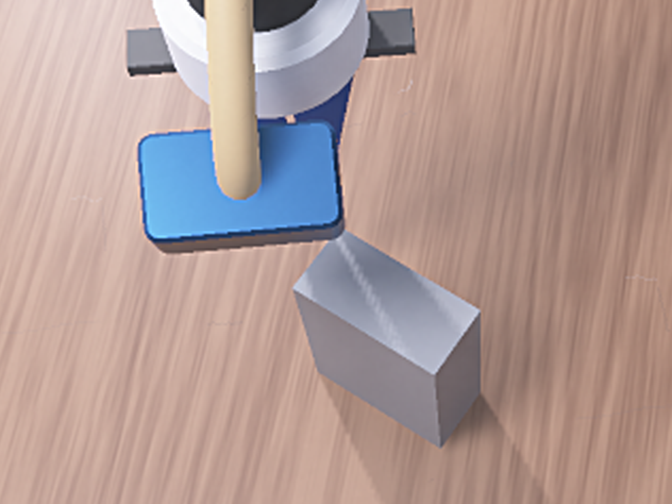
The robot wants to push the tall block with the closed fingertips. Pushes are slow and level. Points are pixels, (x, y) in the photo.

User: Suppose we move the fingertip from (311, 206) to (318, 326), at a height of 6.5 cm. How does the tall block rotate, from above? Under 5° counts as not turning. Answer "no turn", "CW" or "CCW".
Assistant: CCW
